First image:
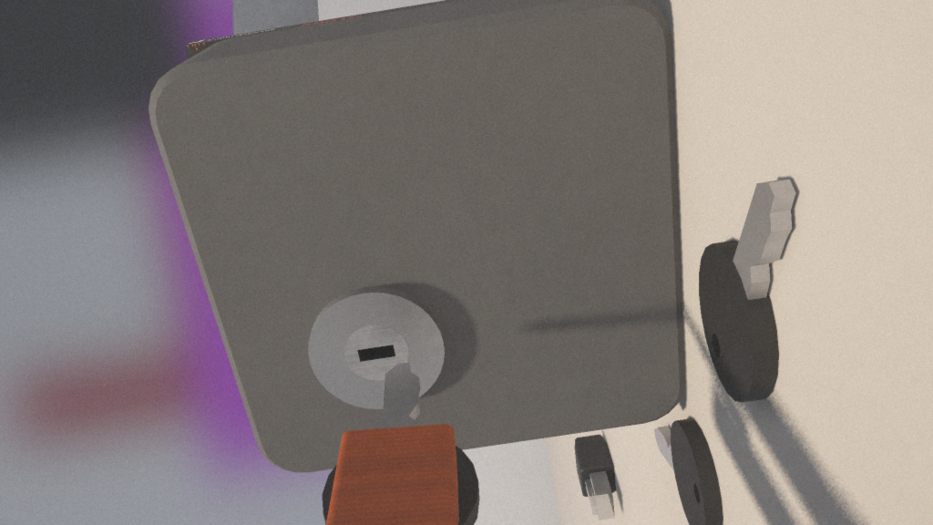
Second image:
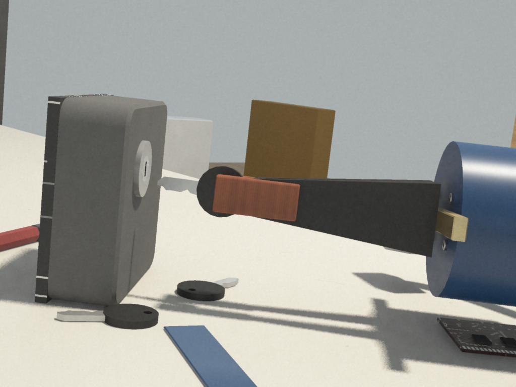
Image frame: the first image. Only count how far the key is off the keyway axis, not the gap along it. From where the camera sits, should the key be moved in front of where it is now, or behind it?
behind

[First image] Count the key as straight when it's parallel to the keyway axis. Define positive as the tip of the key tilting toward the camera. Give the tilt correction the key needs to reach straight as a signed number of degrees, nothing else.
-6

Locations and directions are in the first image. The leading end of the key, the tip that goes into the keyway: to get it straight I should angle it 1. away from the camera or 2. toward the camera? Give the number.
1

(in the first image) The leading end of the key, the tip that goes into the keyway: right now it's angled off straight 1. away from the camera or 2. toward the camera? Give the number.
2

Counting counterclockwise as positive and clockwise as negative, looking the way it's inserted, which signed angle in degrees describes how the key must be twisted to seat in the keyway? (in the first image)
5°

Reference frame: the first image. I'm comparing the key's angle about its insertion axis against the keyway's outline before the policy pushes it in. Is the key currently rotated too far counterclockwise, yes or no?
No.

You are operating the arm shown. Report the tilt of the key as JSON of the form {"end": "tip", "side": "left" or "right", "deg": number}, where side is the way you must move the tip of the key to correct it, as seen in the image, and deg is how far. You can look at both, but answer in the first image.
{"end": "tip", "side": "right", "deg": 2}

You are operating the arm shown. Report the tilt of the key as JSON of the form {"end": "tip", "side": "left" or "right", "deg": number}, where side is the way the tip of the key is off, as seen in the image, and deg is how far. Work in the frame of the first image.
{"end": "tip", "side": "left", "deg": 2}

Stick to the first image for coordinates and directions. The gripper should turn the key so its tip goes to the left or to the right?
So the tip goes to the right.

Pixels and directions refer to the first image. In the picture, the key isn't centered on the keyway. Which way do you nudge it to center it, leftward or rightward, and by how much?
Leftward, 6 mm

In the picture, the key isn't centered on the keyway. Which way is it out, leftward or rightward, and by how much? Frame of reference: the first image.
Rightward, 6 mm

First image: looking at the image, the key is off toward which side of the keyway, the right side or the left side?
the right side
